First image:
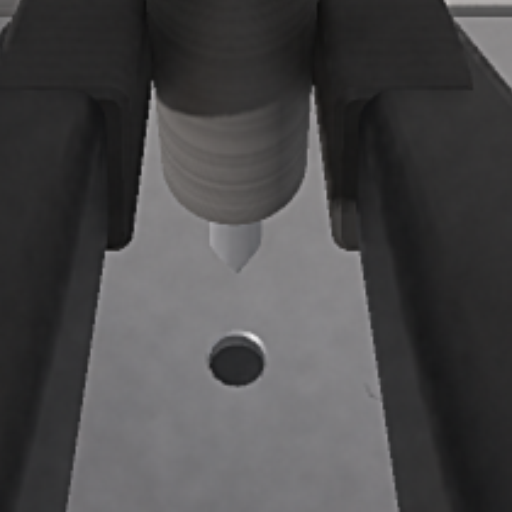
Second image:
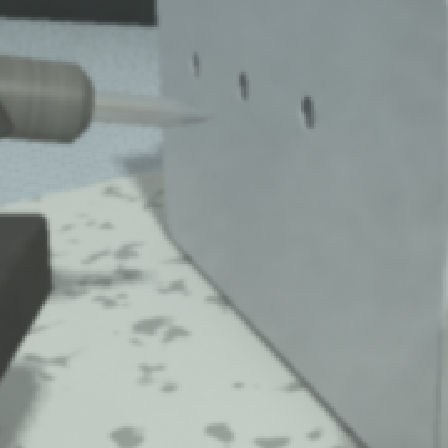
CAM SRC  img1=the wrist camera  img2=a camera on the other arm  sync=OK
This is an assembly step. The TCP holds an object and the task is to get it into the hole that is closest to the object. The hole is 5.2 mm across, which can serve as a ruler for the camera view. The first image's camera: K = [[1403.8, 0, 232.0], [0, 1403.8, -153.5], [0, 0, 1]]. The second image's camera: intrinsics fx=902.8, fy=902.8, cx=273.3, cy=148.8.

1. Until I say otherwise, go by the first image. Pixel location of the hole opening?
[236, 358]

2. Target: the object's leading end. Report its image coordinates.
[235, 270]

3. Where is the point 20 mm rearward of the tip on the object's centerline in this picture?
[234, 158]

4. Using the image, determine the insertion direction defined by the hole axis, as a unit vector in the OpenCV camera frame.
[0.00, 0.78, 0.63]

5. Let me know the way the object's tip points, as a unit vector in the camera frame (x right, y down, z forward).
[0.01, 0.65, 0.76]

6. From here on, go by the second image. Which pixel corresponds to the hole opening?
[306, 112]

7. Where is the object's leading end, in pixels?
[213, 117]

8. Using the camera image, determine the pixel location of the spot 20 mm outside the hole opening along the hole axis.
[178, 124]

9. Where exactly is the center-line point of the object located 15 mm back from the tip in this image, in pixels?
[111, 107]

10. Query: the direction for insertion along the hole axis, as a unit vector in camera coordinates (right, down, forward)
[0.92, -0.10, 0.37]

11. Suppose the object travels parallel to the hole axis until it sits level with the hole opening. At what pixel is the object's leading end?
[306, 109]

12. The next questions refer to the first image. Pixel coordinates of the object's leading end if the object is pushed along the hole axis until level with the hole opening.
[235, 364]

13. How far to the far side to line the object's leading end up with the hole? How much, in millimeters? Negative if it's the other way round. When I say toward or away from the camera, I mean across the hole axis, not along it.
0.6

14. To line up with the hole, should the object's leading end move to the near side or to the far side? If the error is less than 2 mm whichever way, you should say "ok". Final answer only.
ok

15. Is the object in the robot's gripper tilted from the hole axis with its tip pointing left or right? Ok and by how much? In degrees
0.4 degrees right

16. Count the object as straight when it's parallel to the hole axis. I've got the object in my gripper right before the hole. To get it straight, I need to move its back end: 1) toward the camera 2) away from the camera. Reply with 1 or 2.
2
